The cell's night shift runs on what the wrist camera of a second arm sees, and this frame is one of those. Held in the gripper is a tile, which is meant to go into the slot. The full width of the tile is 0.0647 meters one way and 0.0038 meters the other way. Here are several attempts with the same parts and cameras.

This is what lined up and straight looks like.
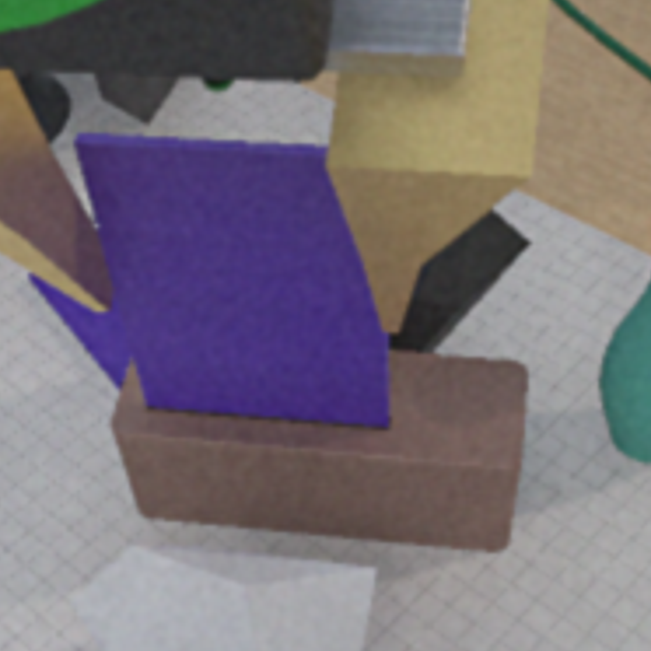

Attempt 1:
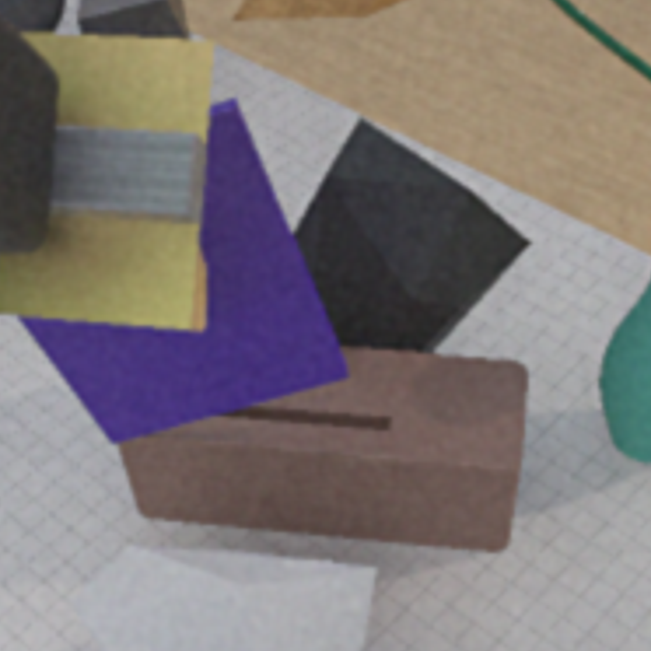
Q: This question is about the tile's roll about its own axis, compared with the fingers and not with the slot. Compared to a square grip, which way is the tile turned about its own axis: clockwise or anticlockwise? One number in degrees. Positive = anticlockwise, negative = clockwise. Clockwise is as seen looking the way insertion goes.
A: 15

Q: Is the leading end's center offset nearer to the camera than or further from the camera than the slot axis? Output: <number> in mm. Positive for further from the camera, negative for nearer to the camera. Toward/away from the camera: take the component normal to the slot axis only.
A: -2.6

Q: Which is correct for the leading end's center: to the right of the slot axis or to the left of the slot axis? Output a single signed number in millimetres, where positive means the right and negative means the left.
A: -9.7
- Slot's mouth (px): (267, 413)
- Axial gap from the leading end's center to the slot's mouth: 7.7 mm

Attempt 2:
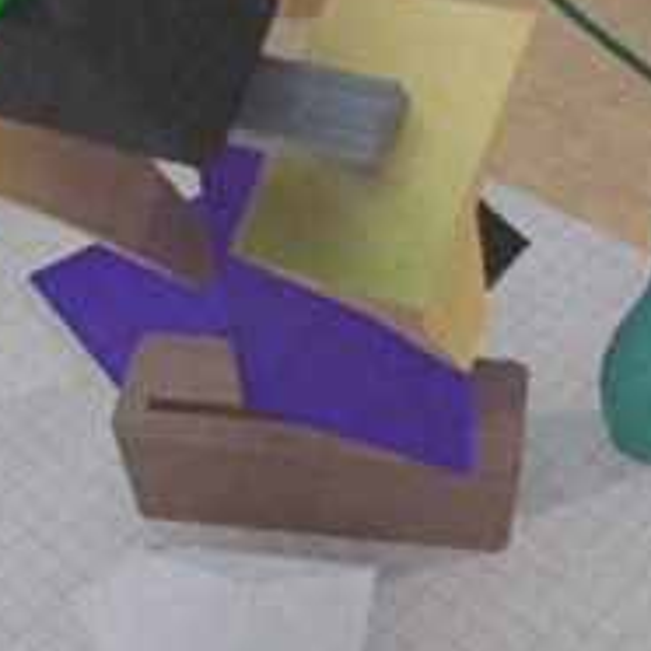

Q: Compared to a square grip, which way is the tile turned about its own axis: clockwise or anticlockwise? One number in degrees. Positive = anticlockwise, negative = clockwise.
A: 0

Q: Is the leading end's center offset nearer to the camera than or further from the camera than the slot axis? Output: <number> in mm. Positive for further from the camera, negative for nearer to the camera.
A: -15.7

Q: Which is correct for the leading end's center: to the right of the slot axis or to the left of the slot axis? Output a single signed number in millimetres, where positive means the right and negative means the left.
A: 21.7
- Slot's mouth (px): (267, 413)
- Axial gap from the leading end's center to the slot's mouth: 5.9 mm

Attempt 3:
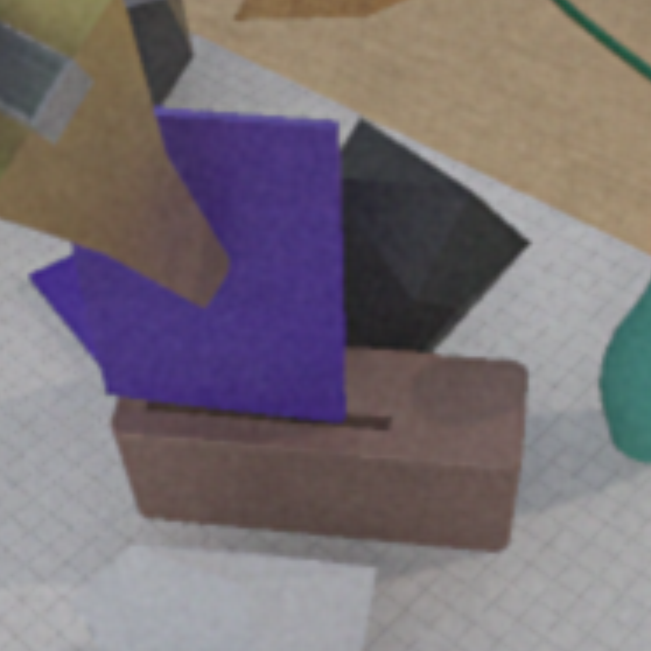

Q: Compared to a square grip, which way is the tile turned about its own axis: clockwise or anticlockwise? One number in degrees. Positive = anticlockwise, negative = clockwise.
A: 28

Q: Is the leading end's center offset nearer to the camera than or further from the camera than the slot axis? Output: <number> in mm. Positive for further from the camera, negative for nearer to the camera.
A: 4.3

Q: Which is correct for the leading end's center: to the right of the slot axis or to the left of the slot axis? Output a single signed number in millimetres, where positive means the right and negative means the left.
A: -10.7
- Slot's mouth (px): (267, 413)
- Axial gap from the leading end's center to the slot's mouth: 1.4 mm
